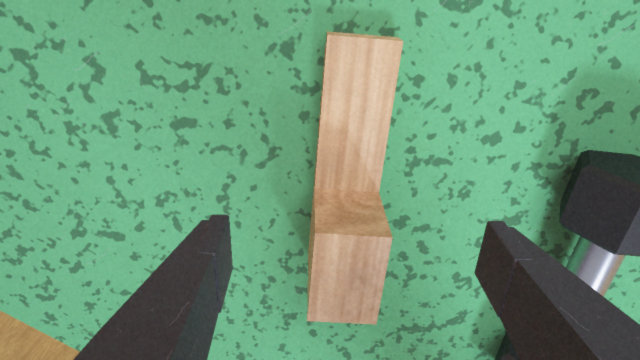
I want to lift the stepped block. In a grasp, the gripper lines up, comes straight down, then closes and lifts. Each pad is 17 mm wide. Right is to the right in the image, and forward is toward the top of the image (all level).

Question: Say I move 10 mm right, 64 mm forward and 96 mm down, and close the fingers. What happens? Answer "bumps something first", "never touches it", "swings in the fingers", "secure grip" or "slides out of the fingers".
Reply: never touches it

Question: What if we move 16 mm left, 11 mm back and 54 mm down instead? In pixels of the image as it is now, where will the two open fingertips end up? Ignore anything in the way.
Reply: (218, 193) and (396, 197)

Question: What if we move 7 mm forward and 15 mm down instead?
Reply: (237, 197) and (467, 202)

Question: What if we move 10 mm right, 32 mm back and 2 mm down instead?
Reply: (269, 316) and (490, 320)

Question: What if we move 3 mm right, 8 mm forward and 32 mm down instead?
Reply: (252, 173) and (461, 178)
